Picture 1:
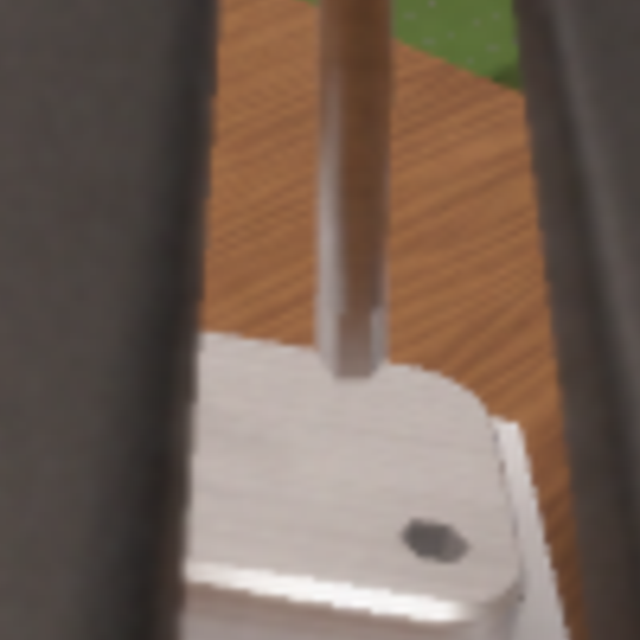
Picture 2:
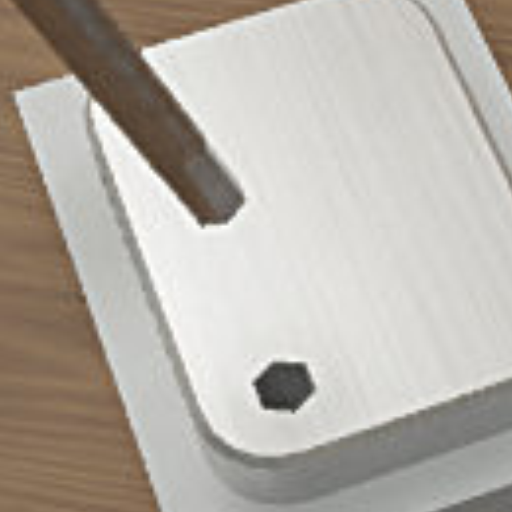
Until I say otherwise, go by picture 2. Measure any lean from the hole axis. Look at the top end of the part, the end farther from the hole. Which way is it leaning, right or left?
Left

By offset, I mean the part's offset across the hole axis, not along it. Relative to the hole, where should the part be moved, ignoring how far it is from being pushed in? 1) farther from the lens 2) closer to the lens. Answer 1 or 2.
2

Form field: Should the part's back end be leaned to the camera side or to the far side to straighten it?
The back end should be leaned 10° to the camera side.

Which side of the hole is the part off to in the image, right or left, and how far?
Left, 2.3 mm

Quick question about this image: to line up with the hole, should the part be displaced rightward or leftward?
It should be displaced rightward.

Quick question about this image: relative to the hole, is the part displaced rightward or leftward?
It's displaced leftward.
